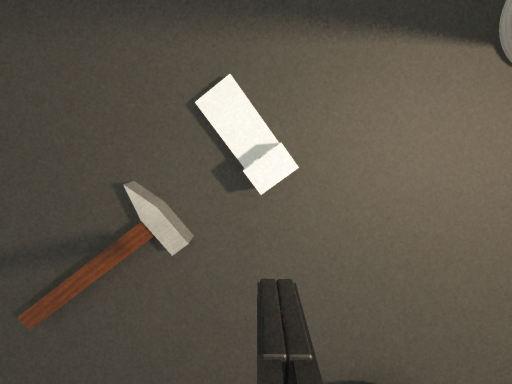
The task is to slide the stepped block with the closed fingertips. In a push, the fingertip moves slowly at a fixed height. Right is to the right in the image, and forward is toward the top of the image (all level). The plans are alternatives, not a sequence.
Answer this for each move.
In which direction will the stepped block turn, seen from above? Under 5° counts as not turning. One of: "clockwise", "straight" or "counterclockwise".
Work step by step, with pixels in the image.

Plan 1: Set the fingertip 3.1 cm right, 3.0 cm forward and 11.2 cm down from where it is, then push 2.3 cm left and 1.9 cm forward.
Center of mass: (253, 144)
Path: (302, 186) to (276, 165)
Looking along the push, its line passes 0.1 cm left of the center of mass.
That leaves almost no lever to turn it.
Answer: straight

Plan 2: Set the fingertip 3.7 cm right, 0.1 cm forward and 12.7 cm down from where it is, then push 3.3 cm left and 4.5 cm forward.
Center of mass: (253, 144)
Path: (304, 214) to (270, 168)
The line of the push goes through the center of mass.
That leaves almost no lever to turn it.
Answer: straight

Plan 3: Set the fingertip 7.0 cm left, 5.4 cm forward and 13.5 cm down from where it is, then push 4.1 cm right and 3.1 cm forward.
Center of mass: (253, 144)
Path: (194, 158) to (236, 125)
Looking along the push, its line passes 2.4 cm left of the center of mass.
Pushing on the left turns it clockwise.
Answer: clockwise

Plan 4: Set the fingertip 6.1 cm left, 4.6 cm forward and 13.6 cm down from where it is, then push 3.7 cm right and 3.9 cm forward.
Center of mass: (253, 144)
Path: (204, 166) to (240, 125)
Looking along the push, its line passes 2.1 cm left of the center of mass.
Pushing on the left turns it clockwise.
Answer: clockwise

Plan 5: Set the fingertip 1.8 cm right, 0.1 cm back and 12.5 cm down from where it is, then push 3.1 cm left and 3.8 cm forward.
Center of mass: (253, 144)
Path: (285, 215) to (253, 176)
Looking along the push, its line passes 1.9 cm left of the center of mass.
Pushing on the left turns it clockwise.
Answer: clockwise

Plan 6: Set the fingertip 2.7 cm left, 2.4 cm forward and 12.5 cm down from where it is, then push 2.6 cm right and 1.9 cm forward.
Center of mass: (253, 144)
Path: (238, 190) to (265, 170)
Looking along the push, its line passes 2.5 cm right of the center of mass.
Pushing on the right turns it counterclockwise.
Answer: counterclockwise
